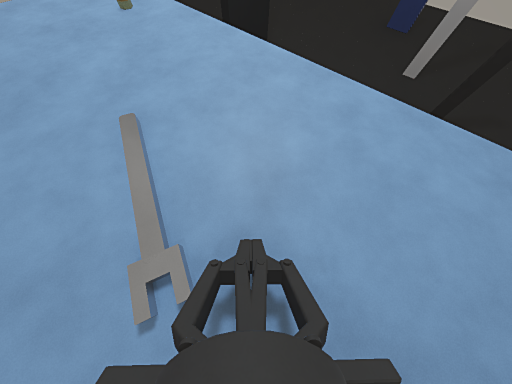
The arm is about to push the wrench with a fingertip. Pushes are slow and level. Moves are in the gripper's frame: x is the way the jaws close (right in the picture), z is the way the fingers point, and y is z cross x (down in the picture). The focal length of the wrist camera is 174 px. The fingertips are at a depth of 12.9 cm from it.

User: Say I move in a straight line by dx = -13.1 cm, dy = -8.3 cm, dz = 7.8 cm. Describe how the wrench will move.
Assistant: It slides, and turns counterclockwise by about 15° (seen from above).
